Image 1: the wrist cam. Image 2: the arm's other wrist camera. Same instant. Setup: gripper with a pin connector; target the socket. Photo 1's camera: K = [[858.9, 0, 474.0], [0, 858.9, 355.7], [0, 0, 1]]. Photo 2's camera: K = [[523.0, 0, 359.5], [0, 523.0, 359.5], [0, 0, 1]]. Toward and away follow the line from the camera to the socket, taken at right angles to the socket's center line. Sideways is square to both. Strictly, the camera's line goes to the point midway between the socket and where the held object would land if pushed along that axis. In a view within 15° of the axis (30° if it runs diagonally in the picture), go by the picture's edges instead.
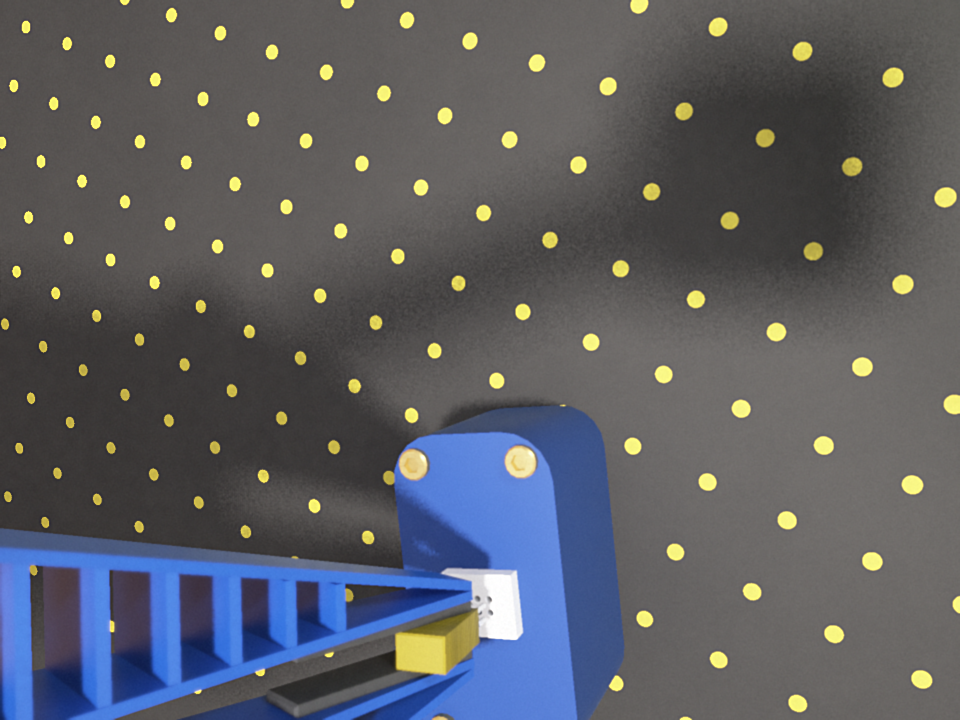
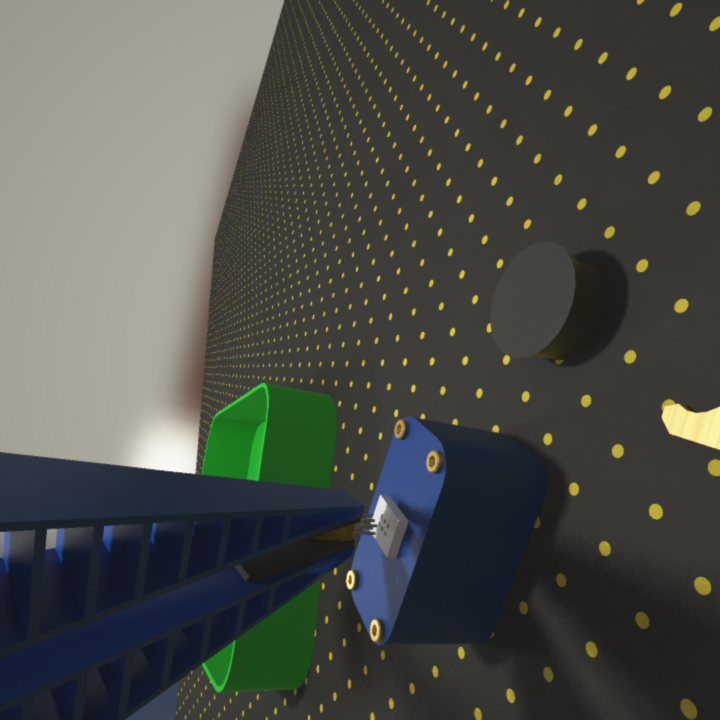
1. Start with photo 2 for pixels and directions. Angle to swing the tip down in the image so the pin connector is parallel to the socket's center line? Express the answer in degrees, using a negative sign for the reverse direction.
2
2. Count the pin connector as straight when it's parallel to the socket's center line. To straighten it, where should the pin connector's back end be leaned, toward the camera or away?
It should be leaned toward the camera.
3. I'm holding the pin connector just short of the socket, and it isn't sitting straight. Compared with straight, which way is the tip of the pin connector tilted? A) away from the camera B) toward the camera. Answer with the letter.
B
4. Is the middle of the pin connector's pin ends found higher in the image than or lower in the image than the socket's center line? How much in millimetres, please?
0 mm
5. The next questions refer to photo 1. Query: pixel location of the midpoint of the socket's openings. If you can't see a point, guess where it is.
[477, 605]
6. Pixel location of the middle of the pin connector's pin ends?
[470, 611]
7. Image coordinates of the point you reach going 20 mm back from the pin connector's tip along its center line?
[429, 645]
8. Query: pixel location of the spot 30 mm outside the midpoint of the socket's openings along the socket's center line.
[401, 673]
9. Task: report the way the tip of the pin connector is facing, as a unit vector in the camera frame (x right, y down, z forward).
[0.34, 0.00, 0.94]
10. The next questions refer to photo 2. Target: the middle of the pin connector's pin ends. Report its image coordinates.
[373, 524]
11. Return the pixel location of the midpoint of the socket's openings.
[383, 524]
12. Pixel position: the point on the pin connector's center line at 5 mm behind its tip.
[357, 523]
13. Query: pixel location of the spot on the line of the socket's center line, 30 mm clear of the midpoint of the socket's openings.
[287, 516]
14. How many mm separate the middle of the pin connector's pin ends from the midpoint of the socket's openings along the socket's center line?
3 mm
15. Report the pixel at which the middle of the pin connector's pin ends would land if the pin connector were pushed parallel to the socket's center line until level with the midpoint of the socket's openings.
[383, 525]
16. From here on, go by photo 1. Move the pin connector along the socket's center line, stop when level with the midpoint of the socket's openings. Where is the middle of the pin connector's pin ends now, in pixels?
[477, 605]
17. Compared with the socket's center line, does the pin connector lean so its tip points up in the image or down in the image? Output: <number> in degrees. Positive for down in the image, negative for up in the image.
1
